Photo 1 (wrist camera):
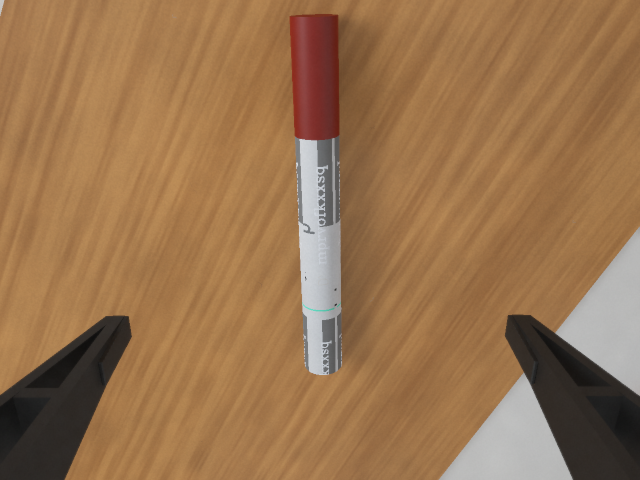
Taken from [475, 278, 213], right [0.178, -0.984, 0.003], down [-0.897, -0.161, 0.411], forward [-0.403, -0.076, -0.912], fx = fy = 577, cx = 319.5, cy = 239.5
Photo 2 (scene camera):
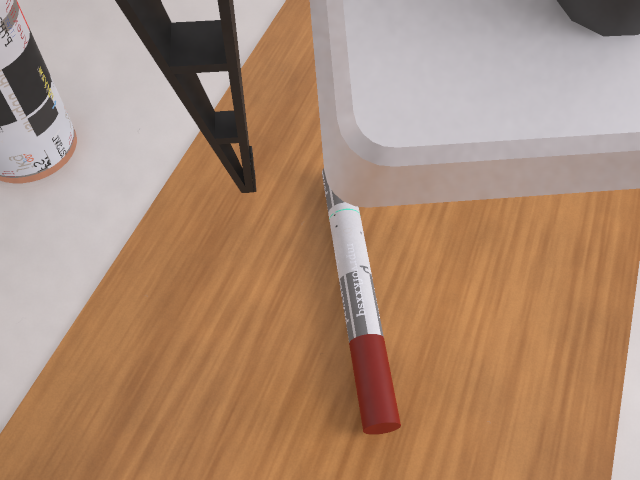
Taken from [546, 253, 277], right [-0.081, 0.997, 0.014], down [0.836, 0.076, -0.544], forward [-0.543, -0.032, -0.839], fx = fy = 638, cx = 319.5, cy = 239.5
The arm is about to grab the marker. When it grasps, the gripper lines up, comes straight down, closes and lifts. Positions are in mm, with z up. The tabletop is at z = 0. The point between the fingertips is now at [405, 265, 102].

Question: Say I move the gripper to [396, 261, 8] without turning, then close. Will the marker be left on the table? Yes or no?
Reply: No

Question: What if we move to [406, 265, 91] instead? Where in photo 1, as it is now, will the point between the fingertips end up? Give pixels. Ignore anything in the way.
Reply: [319, 294]

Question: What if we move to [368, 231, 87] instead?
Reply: [412, 425]

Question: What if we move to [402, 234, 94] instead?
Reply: [442, 335]

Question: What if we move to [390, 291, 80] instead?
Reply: [213, 313]
